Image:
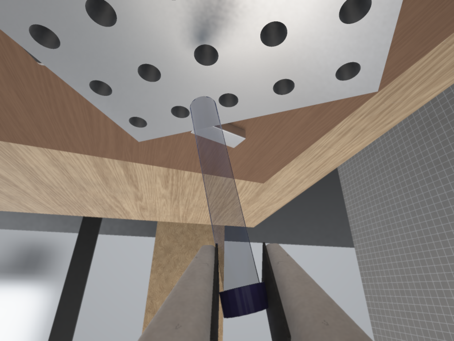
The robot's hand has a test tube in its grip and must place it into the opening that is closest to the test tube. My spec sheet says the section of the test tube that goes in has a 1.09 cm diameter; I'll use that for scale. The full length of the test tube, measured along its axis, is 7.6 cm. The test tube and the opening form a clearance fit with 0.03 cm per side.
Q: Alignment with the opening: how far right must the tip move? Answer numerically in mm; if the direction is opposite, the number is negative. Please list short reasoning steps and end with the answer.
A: Tip at (202, 104), opening at (206, 55)
Gap along the axis ≈ 29.6 mm
Pushed straight in, it lands at (206, 55)
Its miss has a component of 0.0 px right
Scale that way ≈ 2.14 px/mm
Offset = 0.0 / 2.14 = 0.0 mm
So: 0.0

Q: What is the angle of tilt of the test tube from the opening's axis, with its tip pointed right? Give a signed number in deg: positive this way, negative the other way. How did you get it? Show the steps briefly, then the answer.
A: Tip at (202, 104)
50 mm back along its center line: (227, 221)
If it were straight, that would be at (193, 224)
The difference has a component of 33.5 px right
At about 3.06 px/mm, that's 33.5 / 3.06 = 10.9 mm
Its back end leans asin(10.9 / 50) = 13° that way, so its tip points left
So: -13

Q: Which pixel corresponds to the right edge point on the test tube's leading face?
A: (214, 104)

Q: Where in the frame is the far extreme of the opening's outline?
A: (205, 65)

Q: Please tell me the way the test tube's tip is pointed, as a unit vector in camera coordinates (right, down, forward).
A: [-0.21, -0.88, 0.42]
